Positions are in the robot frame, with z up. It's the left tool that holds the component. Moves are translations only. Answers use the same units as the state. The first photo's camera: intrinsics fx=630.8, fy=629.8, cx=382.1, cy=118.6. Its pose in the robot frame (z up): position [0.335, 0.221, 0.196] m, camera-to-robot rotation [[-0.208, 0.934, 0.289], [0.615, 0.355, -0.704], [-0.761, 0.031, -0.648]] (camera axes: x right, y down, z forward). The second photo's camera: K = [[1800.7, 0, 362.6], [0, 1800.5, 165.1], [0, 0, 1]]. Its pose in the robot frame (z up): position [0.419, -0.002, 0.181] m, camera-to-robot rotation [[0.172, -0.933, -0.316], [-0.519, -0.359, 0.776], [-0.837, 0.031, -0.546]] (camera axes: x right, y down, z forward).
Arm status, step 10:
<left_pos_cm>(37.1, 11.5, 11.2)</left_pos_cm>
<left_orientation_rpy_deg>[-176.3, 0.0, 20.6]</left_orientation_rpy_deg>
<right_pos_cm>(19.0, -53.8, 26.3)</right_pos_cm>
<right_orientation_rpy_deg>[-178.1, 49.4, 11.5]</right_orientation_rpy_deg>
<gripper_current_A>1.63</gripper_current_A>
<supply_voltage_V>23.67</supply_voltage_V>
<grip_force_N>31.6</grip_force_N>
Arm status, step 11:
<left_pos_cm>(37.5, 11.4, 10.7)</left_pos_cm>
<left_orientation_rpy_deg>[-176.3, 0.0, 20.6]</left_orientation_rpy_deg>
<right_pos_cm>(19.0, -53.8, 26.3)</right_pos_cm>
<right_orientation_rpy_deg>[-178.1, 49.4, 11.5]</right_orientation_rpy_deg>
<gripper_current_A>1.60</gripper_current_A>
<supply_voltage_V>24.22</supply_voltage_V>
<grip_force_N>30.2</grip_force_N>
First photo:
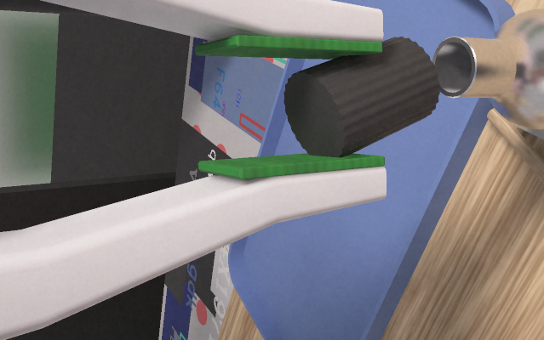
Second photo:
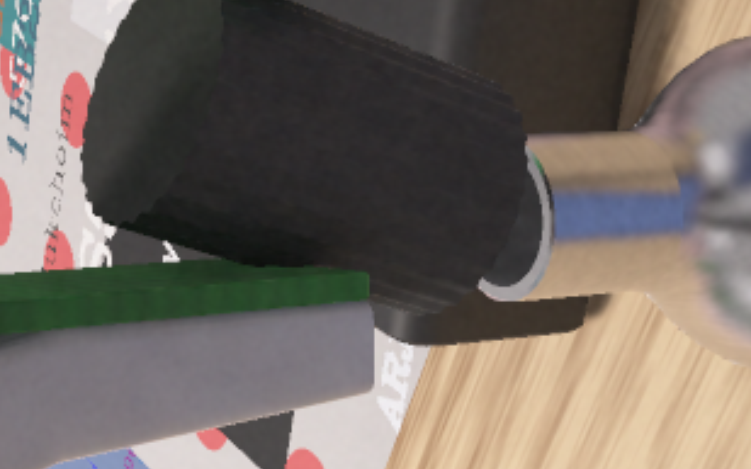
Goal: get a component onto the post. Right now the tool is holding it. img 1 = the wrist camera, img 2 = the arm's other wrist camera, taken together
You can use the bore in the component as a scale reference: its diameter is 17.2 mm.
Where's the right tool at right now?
(19.0, -53.8, 26.3)

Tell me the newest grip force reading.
30.2 N

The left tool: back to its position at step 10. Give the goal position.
(37.1, 11.5, 11.2)
